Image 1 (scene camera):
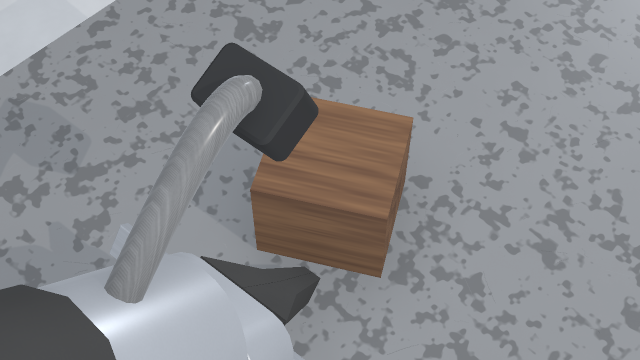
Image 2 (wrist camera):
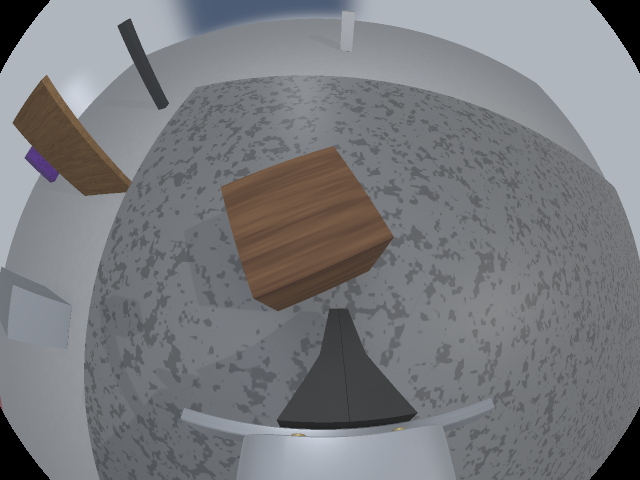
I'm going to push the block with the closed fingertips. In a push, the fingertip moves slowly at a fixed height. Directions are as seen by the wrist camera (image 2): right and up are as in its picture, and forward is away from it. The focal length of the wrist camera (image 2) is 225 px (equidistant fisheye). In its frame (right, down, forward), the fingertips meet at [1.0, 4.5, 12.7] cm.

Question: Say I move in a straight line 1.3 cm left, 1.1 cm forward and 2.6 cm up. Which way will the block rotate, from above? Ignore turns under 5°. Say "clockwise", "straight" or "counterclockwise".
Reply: straight

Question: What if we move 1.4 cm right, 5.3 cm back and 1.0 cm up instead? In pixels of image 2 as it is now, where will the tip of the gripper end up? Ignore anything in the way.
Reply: [386, 335]
